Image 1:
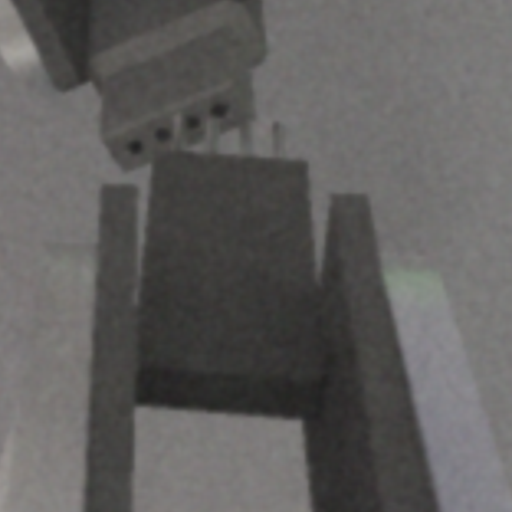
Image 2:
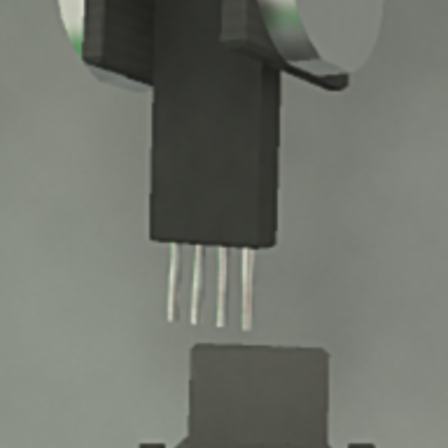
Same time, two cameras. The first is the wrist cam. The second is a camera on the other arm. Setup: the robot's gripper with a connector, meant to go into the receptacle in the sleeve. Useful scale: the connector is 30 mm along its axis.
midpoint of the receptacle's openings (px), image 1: (177, 130)
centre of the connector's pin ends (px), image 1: (229, 122)
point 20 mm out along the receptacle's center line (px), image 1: (181, 313)
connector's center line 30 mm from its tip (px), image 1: (225, 388)
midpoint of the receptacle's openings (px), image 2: (259, 346)
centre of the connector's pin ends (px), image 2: (209, 324)
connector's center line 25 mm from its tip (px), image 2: (216, 43)
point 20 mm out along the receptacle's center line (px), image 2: (265, 123)
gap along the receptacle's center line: 2 mm
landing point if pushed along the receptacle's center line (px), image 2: (208, 344)
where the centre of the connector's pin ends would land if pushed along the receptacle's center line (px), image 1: (228, 109)
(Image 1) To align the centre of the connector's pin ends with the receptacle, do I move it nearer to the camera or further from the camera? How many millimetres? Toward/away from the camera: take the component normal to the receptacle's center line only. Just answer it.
further, 2 mm
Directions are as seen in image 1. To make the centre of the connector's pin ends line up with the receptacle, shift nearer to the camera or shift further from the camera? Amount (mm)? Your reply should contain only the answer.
further, 2 mm
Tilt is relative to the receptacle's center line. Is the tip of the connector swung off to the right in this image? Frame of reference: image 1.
Yes.
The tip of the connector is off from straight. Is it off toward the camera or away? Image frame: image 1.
away
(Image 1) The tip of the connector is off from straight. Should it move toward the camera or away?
toward
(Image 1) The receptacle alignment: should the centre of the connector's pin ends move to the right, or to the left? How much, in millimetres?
left, 4 mm
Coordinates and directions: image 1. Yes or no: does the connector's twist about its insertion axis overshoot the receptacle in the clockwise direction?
Yes
